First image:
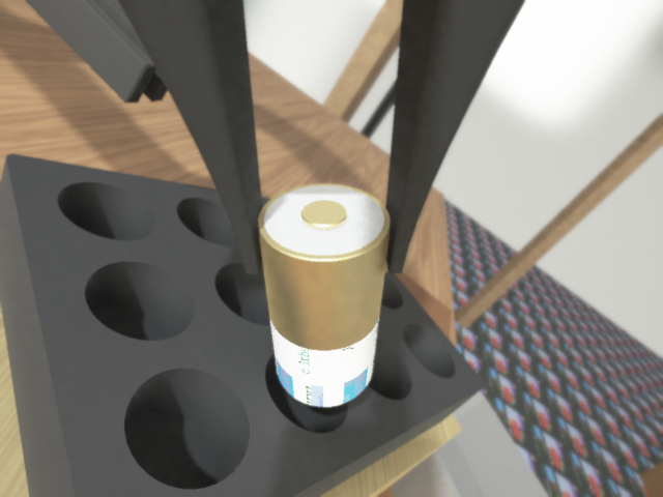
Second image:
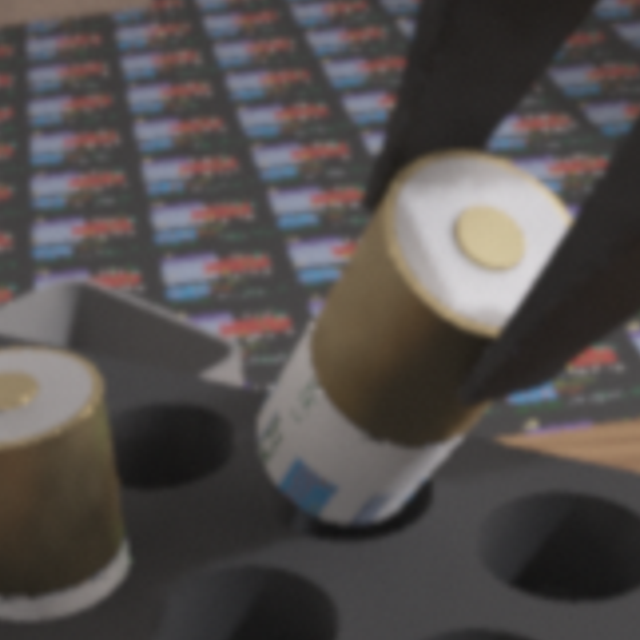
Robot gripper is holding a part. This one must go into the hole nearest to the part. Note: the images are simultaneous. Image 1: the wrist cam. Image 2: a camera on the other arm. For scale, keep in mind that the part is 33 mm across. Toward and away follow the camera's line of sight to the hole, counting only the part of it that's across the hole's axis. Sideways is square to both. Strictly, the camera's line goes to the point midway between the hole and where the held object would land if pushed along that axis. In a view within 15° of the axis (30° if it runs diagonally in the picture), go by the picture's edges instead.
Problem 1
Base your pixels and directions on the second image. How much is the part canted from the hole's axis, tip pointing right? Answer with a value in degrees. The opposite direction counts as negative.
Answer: -21

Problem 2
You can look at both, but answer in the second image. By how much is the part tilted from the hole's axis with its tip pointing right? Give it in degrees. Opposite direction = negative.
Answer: -21

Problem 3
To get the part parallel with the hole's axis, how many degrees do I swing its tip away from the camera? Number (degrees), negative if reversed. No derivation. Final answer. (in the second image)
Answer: -26
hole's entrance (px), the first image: [308, 386]
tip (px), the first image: [324, 362]
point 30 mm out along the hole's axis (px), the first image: [356, 332]
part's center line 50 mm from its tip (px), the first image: [324, 250]
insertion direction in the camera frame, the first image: [-0.54, 0.72, 0.43]
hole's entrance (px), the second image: [348, 490]
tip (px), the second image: [338, 446]
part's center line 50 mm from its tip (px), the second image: [454, 287]
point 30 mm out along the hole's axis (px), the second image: [349, 355]
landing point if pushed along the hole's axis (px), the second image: [338, 494]
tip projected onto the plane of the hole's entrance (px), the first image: [308, 381]

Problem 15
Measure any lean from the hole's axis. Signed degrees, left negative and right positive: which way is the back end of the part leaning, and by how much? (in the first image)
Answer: -23°

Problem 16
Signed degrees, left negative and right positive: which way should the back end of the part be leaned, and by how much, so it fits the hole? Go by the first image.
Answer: +23°

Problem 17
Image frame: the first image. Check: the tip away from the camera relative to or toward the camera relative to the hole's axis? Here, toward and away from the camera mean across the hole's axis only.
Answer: away

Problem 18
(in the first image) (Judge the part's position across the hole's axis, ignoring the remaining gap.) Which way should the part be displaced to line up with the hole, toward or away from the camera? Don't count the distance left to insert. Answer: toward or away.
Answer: toward
